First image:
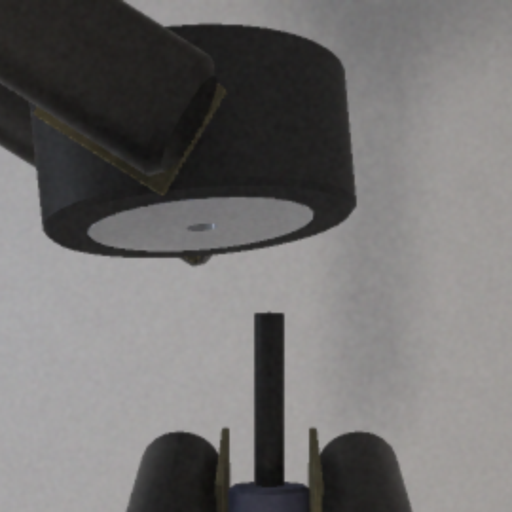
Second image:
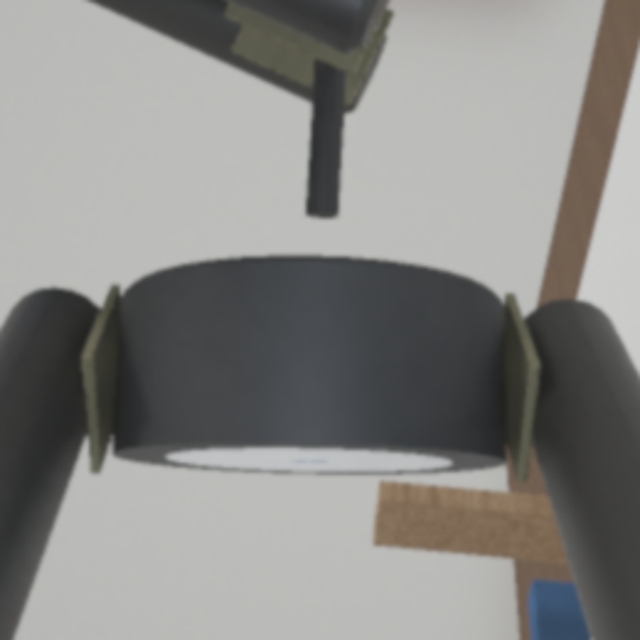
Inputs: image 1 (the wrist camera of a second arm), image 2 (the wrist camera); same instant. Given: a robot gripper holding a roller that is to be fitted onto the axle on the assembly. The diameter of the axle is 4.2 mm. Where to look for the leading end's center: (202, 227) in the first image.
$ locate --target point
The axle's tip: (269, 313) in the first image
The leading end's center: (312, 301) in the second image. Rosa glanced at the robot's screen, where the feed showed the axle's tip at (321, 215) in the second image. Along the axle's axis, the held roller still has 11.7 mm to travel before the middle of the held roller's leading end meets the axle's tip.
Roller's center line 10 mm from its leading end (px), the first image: (195, 154)
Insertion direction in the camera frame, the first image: [0.00, 1.00, 0.08]
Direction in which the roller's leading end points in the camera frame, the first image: [0.10, 0.99, 0.04]
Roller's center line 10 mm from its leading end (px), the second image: (310, 389)
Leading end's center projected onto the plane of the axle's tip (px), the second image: (319, 199)
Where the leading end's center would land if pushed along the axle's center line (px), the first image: (202, 313)
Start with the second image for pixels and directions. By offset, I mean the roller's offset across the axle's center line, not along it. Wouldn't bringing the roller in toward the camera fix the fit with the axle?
No
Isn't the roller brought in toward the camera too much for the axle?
Yes
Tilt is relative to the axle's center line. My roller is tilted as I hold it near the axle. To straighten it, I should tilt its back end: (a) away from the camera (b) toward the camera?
a
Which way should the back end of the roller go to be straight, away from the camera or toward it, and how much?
Away from the camera, 5.5 degrees.
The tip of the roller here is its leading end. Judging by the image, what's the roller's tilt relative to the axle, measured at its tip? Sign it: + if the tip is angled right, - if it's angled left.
-2.1°
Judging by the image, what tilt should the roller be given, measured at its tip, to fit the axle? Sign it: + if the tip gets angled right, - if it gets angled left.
2.1°
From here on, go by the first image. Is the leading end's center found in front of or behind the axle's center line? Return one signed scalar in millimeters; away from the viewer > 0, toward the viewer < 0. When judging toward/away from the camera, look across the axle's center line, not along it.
0
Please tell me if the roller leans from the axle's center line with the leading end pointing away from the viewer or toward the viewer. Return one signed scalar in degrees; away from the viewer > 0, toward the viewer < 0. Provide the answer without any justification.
-2.4
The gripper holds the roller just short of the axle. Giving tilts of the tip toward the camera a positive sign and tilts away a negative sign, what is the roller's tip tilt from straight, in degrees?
+2.4°
